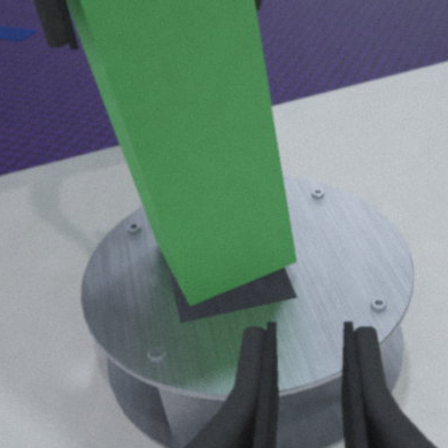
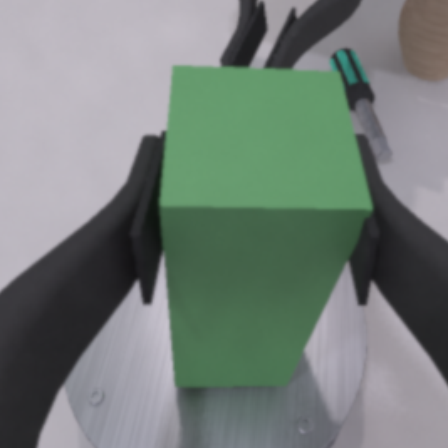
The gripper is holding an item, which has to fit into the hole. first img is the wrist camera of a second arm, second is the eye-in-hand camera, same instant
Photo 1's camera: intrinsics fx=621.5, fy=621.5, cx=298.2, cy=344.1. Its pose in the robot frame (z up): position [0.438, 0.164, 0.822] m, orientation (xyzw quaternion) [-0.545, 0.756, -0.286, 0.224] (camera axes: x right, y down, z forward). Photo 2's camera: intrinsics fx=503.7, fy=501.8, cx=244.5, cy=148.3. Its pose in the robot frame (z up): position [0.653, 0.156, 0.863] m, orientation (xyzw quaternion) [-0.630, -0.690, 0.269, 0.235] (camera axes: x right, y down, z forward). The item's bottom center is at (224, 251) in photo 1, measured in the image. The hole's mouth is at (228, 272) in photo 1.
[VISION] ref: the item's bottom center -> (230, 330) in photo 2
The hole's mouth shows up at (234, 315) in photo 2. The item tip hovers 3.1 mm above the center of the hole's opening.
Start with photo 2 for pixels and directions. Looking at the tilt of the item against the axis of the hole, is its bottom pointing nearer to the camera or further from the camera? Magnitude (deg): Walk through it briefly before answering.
Bottom at (230, 330)
50 mm back along its center line: (242, 255)
If it were straight, that would be at (222, 252)
The difference has a component of 4.4 px nearer to the camera
At about 3.52 px/mm, that's 4.4 / 3.52 = 1.2 mm
Its rear end leans asin(1.2 / 50) = 1° that way, so its bottom points further from the camera
=> 1° further

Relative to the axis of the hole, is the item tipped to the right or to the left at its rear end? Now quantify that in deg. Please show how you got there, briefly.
Bottom at (230, 330)
50 mm back along its center line: (242, 255)
If it were straight, that would be at (222, 252)
The difference has a component of 19.0 px to the right
At about 4.0 px/mm, that's 19.0 / 4.0 = 4.8 mm
Its rear end leans asin(4.8 / 50) = 6° that way, so its bottom points to the left
=> 6° right

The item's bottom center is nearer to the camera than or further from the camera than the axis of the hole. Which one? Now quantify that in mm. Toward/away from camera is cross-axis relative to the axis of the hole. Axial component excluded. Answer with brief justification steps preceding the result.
Photo 2: bottom at (230, 330), hole at (234, 315)
Photo 1: bottom at (224, 251), hole at (228, 272)
Let g be the gap along the axis, d the offset away from photo 2's camera, and s the offset to the right in photo 2
s ≈ -1.9 mm
In photo 2 it looks -4.5 mm out along the axis: 0.4 g + 0.92 d + 0.01 s = -4.5
In photo 1 it looks 6.6 mm out along the axis: 0.76 g - 0.61 d - 0.21 s = 6.6
Solving: g = 3.2 mm, d = -6.2 mm
=> 6.2 mm nearer

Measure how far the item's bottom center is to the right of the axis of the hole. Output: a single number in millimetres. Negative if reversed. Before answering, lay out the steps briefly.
Bottom at (230, 330), hole at (234, 315)
Gap along the axis ≈ 3.1 mm
Pushed straight in, it lands at (230, 334)
Its miss has a component of 5.6 px to the left
Scale that way ≈ 3.01 px/mm
Offset = 5.6 / 3.01 = 1.9 mm
=> -1.9

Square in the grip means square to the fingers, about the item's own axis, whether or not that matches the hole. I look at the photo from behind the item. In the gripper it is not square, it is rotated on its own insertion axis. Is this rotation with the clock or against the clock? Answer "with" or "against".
against

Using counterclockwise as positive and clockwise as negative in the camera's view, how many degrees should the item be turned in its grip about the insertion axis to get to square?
-3°

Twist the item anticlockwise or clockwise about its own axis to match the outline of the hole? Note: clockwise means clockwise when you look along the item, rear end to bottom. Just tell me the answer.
clockwise

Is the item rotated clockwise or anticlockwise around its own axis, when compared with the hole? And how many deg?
9° anticlockwise
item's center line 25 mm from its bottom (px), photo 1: (205, 182)
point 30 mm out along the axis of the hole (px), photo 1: (215, 187)
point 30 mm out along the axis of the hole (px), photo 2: (231, 273)
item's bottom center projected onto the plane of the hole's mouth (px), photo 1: (225, 259)

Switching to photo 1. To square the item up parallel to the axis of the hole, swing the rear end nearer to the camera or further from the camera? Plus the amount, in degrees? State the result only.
0°
